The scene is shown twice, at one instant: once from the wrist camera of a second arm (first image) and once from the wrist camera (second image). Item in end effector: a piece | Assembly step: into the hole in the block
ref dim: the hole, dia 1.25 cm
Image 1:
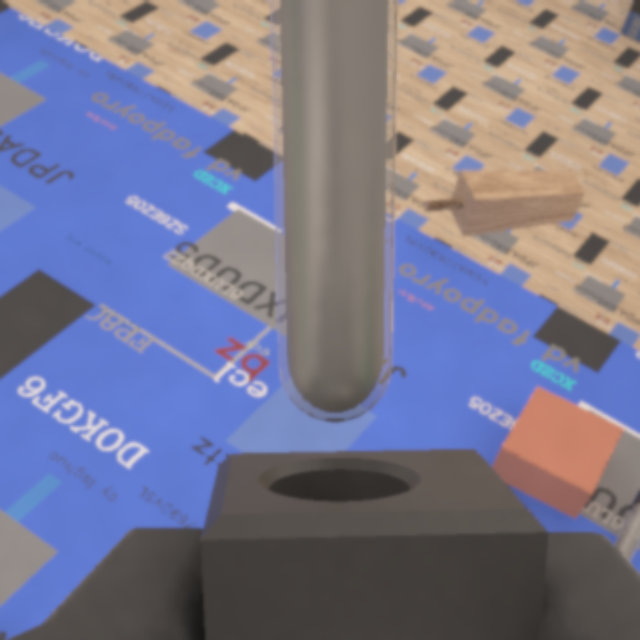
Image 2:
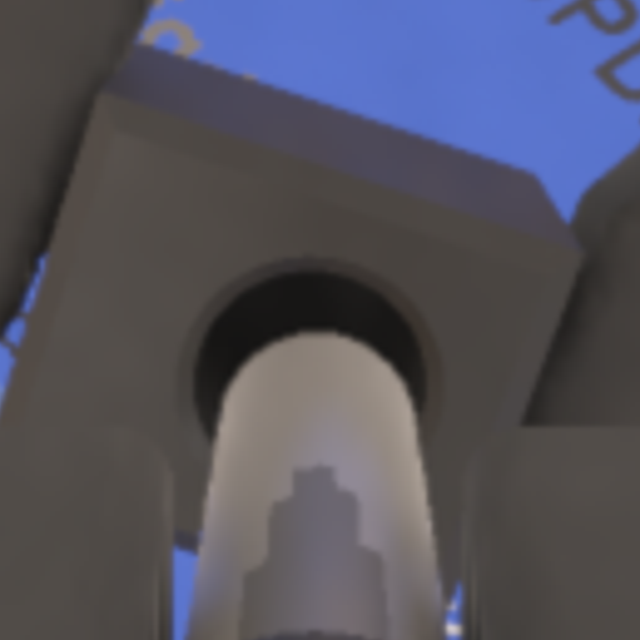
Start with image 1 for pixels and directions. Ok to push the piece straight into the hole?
Yes. It's lined up and straight, so slide it straight in.
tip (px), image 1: (335, 420)
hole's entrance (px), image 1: (339, 477)
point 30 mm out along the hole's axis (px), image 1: (338, 107)
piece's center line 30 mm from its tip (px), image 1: (334, 31)
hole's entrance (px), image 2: (309, 389)
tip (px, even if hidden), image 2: (317, 409)
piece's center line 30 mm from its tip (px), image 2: (316, 583)
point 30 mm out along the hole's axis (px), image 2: (306, 548)
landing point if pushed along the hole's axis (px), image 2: (317, 386)
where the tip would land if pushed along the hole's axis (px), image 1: (335, 478)
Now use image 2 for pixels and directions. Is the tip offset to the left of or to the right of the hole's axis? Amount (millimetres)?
0 mm
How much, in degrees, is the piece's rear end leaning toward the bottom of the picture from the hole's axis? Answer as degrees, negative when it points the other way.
0
